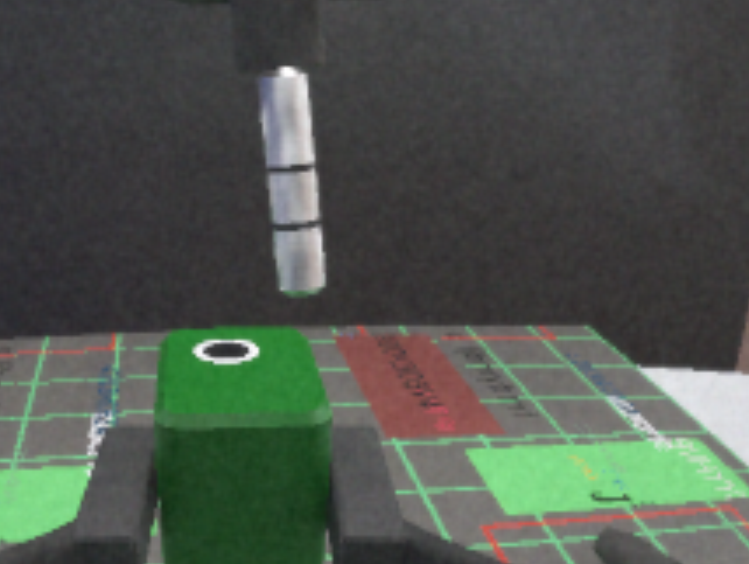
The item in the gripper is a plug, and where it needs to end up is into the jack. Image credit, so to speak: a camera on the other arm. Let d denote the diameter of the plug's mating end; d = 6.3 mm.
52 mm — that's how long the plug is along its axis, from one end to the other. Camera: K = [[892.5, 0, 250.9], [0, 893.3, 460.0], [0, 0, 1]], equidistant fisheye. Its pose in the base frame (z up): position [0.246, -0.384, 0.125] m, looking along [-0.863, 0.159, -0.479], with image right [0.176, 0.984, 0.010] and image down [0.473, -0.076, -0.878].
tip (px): x=302, y=291
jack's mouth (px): x=226, y=350
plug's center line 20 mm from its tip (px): x=288, y=144
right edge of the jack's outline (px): x=250, y=350
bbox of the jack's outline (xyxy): [203, 342, 250, 359]
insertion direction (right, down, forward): [0.00, 0.88, 0.48]
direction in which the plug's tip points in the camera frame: [0.10, 0.91, 0.41]
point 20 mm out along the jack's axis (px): x=225, y=215
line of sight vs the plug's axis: 76.5°
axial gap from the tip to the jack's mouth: 11 mm
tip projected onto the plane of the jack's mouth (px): x=300, y=363
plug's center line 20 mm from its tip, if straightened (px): x=305, y=145

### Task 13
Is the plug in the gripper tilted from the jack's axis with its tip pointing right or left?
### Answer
right

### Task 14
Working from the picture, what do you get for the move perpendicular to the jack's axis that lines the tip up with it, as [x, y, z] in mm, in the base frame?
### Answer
[-6.6, -9.4, -0.1]

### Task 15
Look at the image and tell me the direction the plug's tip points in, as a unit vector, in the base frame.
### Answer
[0.10, 0.10, -0.99]

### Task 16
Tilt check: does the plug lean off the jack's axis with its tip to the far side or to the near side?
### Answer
near side

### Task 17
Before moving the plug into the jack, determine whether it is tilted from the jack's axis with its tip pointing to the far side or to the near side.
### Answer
near side

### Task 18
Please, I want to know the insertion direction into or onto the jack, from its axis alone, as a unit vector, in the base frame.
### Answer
[0.00, 0.01, -1.00]

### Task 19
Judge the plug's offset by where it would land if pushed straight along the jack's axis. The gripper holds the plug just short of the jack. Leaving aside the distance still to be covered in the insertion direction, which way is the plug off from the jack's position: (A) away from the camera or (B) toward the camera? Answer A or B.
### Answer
B

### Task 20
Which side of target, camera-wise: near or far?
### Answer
Near.
